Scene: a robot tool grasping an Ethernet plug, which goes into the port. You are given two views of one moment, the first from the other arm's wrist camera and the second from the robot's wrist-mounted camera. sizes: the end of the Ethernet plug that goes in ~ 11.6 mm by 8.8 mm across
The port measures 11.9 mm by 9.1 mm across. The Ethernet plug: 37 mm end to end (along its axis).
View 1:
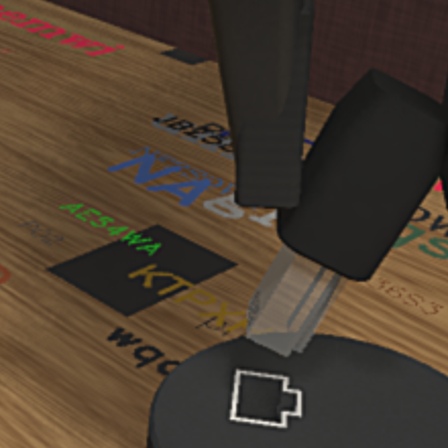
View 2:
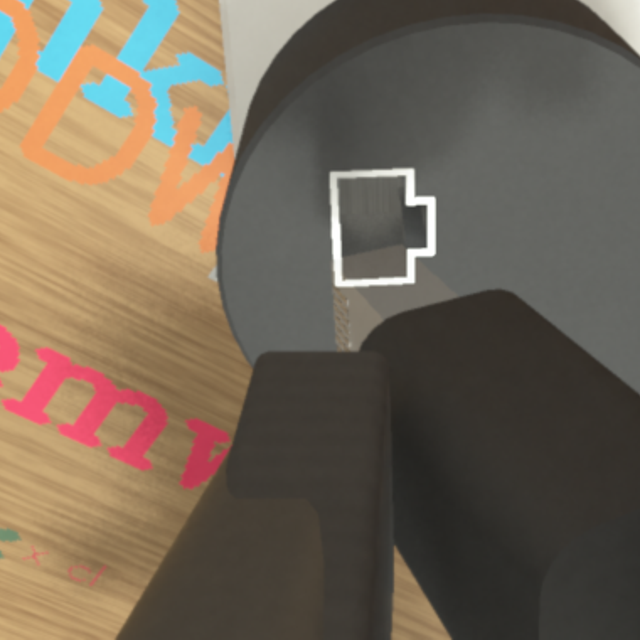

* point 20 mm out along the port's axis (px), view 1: [280, 285]
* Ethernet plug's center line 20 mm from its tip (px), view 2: [475, 433]
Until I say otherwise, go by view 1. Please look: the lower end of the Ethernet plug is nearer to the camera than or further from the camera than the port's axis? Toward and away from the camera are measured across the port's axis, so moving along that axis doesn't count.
nearer
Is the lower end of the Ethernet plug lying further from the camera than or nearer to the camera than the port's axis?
nearer
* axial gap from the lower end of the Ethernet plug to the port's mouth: 13 mm
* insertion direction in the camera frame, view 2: [-0.09, -0.39, 0.91]
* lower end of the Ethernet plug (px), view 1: [266, 330]
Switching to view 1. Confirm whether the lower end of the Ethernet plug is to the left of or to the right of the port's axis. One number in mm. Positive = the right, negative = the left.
-1
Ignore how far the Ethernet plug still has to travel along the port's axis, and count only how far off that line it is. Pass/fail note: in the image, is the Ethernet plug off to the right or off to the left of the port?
Off to the left
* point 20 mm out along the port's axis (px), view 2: [381, 346]
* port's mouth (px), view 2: [373, 229]
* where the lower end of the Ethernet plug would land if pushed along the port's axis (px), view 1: [253, 401]
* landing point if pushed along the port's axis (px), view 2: [364, 238]
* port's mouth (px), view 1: [260, 397]
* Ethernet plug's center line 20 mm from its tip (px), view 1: [339, 213]
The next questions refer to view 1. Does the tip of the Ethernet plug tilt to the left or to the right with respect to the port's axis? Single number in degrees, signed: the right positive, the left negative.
-20
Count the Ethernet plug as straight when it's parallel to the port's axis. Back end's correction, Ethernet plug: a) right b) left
b
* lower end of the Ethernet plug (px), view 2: [368, 310]
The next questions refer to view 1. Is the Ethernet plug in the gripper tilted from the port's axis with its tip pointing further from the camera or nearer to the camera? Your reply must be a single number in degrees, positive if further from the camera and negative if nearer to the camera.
-7
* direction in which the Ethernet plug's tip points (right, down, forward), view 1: [-0.42, 0.74, 0.53]
